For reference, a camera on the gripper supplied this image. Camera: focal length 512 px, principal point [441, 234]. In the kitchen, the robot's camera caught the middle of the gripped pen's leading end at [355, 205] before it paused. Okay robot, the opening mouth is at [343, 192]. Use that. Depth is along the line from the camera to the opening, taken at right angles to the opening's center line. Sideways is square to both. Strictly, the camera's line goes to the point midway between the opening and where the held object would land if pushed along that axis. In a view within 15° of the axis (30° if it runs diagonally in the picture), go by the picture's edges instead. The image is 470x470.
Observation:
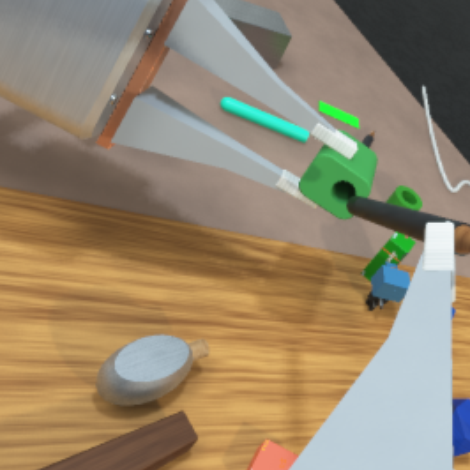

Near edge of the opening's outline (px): [347, 181]
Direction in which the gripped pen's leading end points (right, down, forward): [-0.43, -0.14, 0.89]
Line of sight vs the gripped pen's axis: 17 degrees
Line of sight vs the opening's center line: 20 degrees
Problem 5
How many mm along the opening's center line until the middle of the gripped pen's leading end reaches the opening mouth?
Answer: Can't tell exactly at this size: probably 6 to 34 mm. A closer look would help.
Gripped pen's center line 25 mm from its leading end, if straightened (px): [350, 225]
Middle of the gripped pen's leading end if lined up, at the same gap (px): [337, 208]
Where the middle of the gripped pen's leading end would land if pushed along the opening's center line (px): [360, 189]
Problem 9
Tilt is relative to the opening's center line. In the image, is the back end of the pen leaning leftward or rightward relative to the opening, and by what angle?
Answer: Rightward, 16°
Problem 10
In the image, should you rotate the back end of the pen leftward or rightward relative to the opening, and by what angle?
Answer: Leftward, 16°
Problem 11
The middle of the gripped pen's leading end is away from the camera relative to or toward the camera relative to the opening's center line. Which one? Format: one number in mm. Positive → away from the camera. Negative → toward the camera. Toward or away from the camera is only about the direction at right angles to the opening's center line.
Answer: -4.6
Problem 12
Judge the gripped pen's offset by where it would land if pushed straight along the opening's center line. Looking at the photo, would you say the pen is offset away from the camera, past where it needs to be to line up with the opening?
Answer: No
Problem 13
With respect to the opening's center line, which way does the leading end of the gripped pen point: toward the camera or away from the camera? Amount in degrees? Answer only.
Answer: 21 degrees away
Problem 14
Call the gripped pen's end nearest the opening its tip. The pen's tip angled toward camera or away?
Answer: away
